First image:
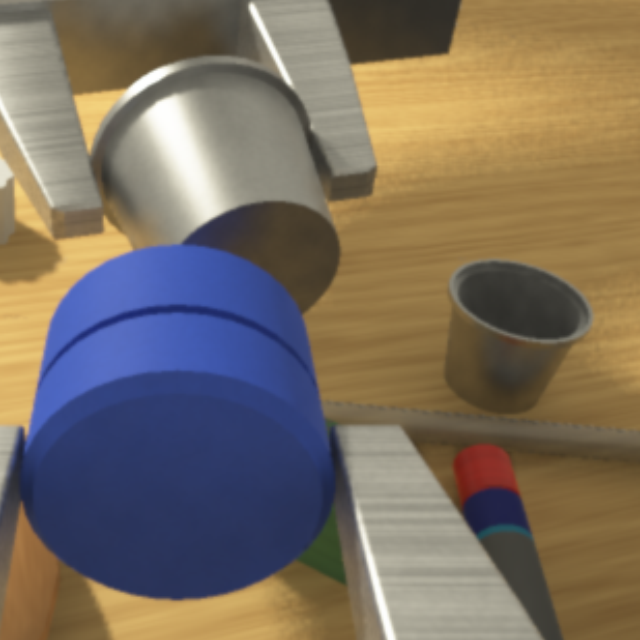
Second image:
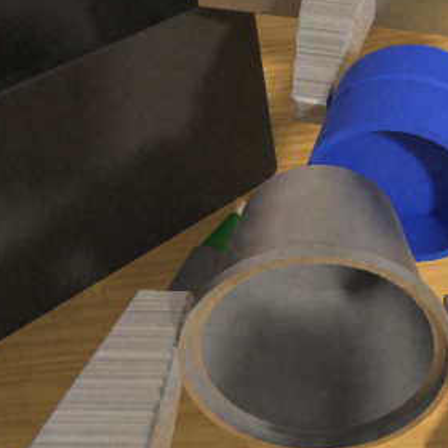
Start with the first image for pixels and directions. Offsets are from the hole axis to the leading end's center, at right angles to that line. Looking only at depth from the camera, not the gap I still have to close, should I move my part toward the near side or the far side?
Toward the far side.

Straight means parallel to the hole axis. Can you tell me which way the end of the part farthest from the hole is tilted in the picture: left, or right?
Left

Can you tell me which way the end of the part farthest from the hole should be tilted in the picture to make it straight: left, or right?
Right

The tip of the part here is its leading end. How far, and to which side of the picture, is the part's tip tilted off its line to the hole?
13° to the right

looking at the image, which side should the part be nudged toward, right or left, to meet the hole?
left

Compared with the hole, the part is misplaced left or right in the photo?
Right

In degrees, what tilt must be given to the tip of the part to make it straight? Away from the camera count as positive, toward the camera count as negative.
-11°
